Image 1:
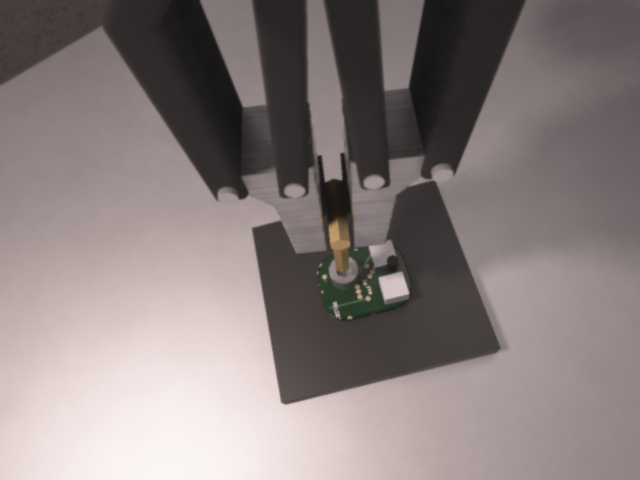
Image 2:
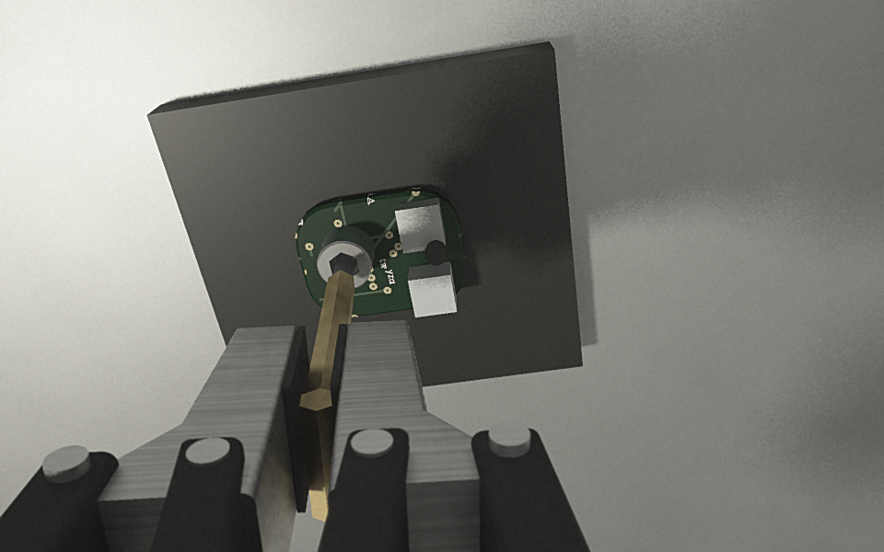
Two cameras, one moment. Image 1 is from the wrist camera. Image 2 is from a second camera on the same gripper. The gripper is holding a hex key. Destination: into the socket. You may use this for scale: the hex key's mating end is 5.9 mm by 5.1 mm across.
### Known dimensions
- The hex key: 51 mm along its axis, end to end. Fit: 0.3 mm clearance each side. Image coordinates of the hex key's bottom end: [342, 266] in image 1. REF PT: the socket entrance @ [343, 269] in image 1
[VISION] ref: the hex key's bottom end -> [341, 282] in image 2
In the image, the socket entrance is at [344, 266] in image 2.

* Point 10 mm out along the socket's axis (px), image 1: [340, 259]
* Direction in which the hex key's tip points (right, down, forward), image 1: [0.09, 0.48, 0.87]
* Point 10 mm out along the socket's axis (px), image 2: [338, 289]
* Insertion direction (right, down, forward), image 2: [0.00, -0.46, 0.89]
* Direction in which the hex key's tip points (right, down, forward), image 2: [-0.06, -0.39, 0.92]
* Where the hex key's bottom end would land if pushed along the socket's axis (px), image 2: [345, 270]
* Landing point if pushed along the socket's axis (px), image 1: [343, 271]
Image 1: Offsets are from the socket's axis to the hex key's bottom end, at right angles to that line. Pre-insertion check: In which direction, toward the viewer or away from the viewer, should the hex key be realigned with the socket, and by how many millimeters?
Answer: Away from the viewer, 0.8 mm
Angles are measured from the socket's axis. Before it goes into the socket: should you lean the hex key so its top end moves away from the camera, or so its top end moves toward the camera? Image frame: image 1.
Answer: toward
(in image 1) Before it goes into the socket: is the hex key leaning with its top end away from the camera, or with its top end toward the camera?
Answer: away
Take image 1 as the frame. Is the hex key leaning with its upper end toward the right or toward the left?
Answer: Its upper end is leaning toward the right.
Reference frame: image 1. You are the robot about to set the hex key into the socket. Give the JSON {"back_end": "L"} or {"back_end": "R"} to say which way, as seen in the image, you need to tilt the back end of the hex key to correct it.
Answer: {"back_end": "L"}
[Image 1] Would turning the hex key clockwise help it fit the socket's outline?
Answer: No.
